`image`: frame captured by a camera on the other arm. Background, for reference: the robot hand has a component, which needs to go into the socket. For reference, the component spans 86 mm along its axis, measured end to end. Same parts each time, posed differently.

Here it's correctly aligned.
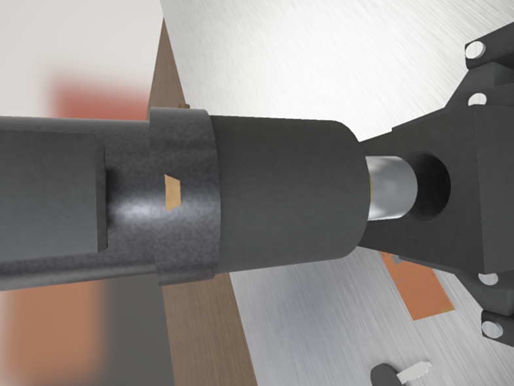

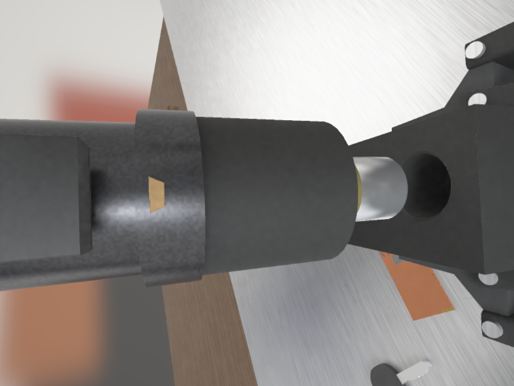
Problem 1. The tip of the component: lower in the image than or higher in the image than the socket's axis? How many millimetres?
0 mm
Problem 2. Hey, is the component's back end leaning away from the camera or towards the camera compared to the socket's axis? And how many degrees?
0°
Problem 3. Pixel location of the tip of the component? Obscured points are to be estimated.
(384, 187)
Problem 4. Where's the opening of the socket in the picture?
(418, 186)
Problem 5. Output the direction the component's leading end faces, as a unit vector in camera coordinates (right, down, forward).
[0.95, -0.04, 0.30]

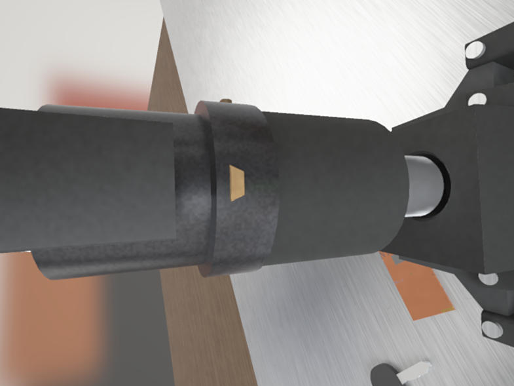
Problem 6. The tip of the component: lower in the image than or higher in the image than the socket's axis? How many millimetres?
0 mm
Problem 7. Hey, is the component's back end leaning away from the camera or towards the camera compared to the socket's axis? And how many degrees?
Towards, 2°
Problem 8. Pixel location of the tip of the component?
(417, 186)
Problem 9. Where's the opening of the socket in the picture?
(418, 186)
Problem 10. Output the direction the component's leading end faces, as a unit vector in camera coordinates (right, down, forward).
[0.94, -0.02, 0.33]

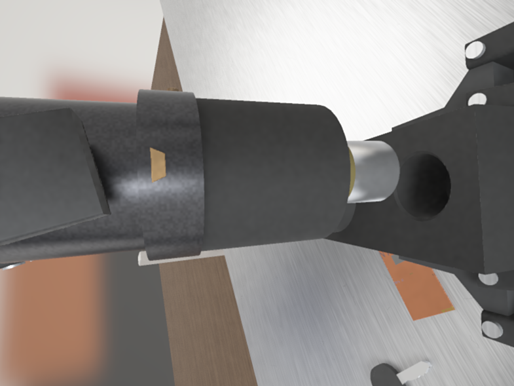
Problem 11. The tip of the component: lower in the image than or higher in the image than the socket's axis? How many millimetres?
Higher, 5 mm
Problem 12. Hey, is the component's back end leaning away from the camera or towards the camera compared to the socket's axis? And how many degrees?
0°
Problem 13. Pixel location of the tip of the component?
(378, 171)
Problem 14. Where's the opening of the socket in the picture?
(418, 186)
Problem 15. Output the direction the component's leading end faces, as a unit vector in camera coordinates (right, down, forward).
[0.95, -0.05, 0.30]

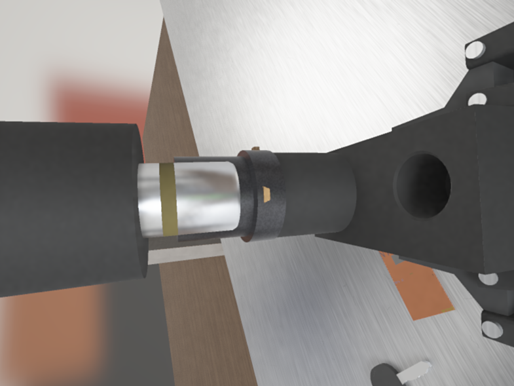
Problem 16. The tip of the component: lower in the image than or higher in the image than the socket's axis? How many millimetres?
0 mm
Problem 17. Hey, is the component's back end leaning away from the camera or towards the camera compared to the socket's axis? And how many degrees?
0°
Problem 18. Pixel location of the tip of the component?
(232, 195)
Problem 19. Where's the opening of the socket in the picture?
(418, 186)
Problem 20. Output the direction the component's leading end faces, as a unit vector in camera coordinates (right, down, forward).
[0.95, -0.06, 0.30]

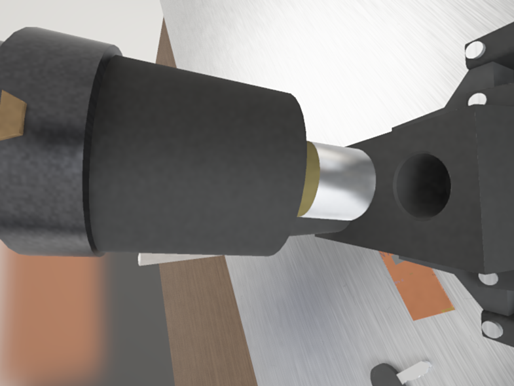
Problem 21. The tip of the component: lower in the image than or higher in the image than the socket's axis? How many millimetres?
Higher, 1 mm
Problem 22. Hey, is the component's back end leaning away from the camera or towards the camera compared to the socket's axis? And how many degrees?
Towards, 1°
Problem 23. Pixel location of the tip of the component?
(352, 185)
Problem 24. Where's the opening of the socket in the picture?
(418, 186)
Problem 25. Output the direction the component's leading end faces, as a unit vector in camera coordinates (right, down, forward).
[0.95, 0.09, 0.31]

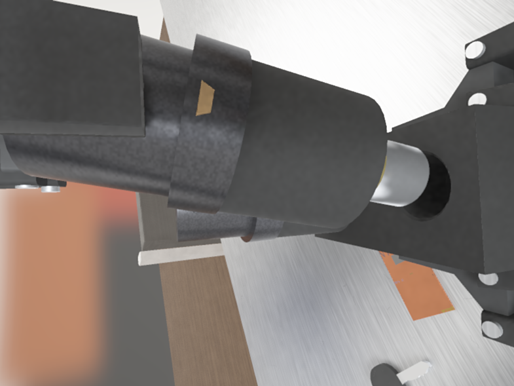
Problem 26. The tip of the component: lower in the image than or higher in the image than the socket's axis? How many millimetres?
Higher, 3 mm
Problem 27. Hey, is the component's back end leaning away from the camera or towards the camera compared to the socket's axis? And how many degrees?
Away, 1°
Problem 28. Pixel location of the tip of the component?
(404, 177)
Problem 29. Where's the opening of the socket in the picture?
(418, 186)
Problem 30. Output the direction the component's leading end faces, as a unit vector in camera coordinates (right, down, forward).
[0.94, 0.16, 0.29]

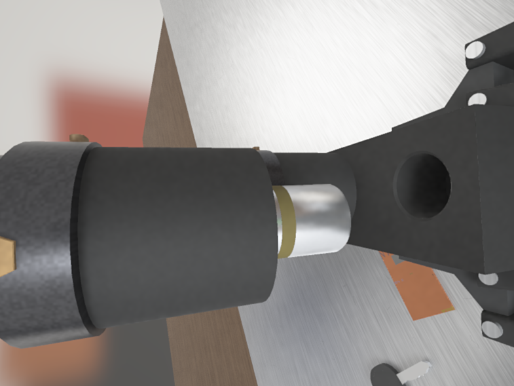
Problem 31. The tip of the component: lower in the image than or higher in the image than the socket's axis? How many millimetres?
Lower, 7 mm
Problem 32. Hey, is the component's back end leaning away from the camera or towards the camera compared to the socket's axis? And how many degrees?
0°
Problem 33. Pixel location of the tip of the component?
(331, 217)
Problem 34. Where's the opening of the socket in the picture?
(418, 186)
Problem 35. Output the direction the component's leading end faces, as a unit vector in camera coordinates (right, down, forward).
[0.95, -0.04, 0.30]
